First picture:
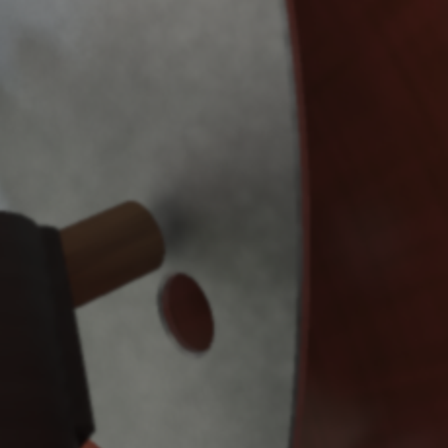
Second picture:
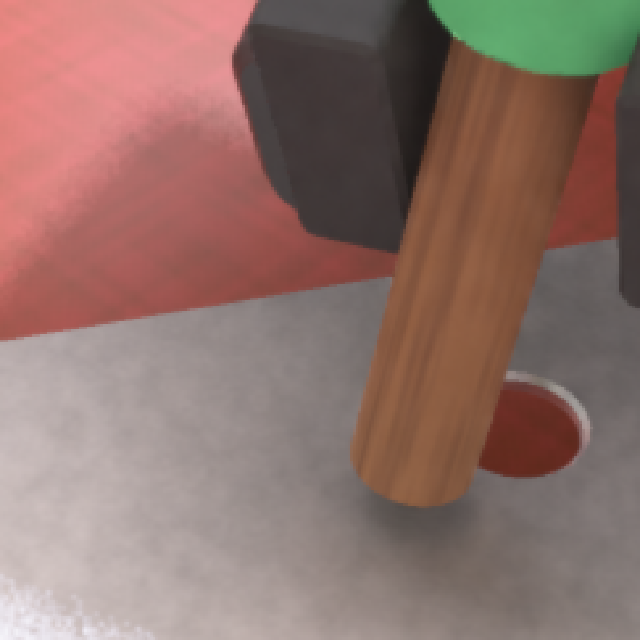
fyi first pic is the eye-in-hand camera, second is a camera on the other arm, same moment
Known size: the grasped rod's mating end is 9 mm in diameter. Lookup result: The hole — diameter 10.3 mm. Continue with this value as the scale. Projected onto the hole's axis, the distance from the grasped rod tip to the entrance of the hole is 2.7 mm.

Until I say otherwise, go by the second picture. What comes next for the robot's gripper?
Tilt the grasped rod's tail end 7 deg left and 4 deg towards the camera, pivoting on its tip. Shift the grasped rod 7.1 mm right and 8.0 mm away from the camera. Then push it straight in.
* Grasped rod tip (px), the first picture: (141, 235)
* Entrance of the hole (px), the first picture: (184, 314)
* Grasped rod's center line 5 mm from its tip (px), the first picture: (108, 250)
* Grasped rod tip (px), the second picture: (412, 460)
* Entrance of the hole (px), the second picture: (515, 423)
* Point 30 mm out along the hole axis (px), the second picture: (569, 95)
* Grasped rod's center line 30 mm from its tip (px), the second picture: (510, 112)
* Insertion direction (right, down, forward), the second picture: [-0.04, 0.72, 0.69]
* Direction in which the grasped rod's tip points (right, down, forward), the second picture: [-0.16, 0.75, 0.65]
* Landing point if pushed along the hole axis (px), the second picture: (409, 486)
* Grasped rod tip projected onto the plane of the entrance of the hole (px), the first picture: (158, 230)
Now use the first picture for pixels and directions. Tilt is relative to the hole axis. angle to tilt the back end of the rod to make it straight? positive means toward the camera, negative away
+3°
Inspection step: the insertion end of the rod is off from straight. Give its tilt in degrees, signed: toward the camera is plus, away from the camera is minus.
3°
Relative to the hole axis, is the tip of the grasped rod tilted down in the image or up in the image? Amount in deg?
Up, 7 deg
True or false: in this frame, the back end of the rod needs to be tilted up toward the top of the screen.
True
